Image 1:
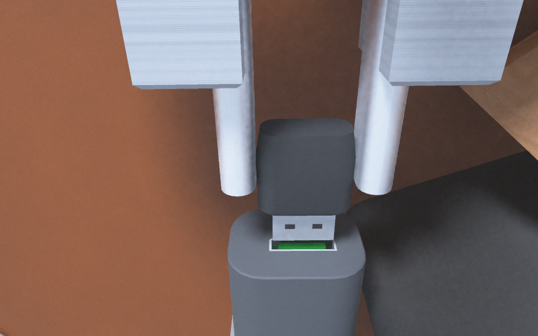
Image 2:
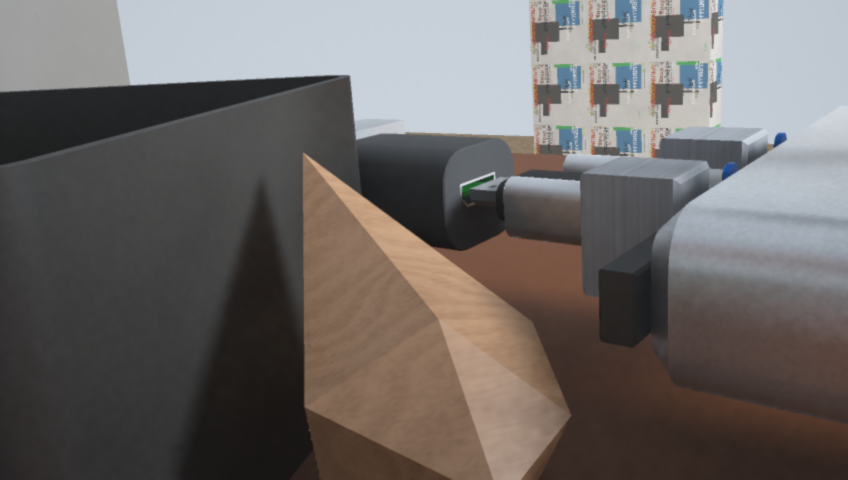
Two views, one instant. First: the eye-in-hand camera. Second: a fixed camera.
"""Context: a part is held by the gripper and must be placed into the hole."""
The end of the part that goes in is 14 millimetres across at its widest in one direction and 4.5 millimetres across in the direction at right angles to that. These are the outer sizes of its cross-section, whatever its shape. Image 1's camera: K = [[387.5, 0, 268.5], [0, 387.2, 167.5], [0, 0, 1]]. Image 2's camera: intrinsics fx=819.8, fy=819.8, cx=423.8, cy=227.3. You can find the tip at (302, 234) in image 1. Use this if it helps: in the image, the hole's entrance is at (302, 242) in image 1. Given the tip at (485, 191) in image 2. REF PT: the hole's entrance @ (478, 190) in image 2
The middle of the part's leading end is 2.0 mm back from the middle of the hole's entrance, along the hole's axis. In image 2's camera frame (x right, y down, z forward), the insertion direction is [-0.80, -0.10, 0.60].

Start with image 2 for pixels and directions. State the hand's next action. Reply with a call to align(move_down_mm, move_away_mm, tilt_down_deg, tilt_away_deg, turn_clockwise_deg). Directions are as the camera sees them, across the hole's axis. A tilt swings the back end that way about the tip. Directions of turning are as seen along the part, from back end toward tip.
align(-0.2, -0.1, 0, 0, 0)
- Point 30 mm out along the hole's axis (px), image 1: (306, 126)
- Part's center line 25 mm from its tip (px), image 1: (305, 139)
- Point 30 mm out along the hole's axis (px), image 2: (588, 199)
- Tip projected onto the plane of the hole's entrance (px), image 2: (478, 190)
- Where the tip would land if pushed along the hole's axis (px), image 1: (302, 241)
